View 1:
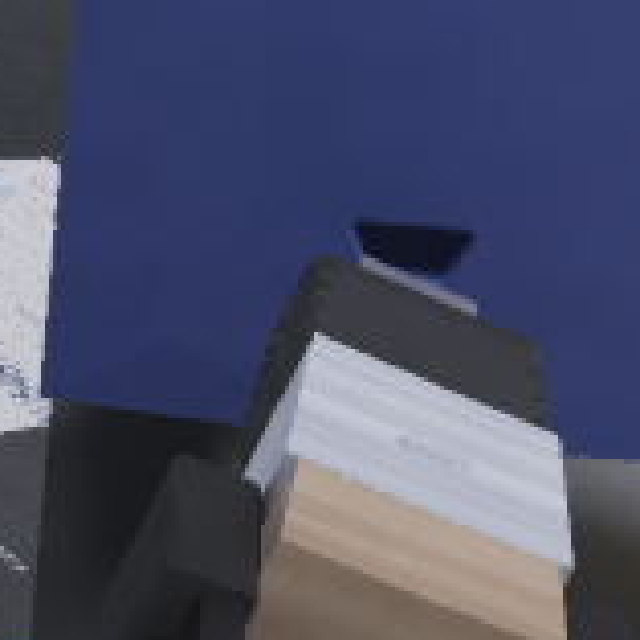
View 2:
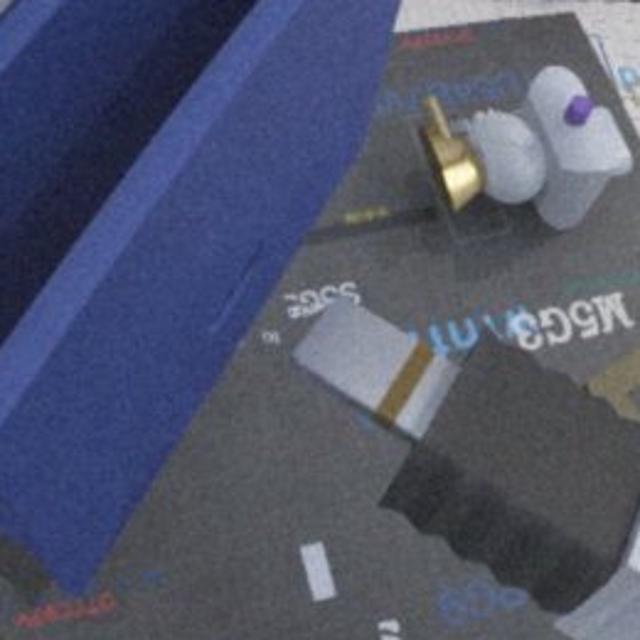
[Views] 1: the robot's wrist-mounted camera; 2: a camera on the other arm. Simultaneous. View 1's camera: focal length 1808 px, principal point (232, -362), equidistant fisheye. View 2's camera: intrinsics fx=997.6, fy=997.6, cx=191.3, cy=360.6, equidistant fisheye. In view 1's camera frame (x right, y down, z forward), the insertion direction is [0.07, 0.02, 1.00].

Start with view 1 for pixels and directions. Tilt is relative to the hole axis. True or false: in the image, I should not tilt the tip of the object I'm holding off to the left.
False

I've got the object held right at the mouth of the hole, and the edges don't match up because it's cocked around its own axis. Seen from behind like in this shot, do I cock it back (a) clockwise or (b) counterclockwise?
b

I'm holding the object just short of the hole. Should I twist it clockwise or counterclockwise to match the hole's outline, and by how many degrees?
Counterclockwise, 17.7 degrees.

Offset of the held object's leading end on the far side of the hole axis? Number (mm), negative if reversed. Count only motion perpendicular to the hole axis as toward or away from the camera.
+2

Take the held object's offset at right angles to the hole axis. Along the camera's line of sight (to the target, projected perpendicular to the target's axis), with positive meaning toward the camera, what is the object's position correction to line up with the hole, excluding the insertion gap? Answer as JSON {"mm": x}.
{"mm": 2}
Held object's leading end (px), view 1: (409, 299)
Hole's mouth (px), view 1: (411, 253)
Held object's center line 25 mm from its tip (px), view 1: (402, 371)
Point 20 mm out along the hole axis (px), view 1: (415, 303)
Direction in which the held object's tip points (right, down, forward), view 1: [0.13, 0.03, 0.99]
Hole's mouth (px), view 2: (237, 288)
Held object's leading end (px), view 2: (309, 336)
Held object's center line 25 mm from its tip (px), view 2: (456, 427)
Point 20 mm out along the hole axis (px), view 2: (359, 354)
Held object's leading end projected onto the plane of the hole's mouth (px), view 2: (236, 296)
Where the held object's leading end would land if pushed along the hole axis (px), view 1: (407, 269)
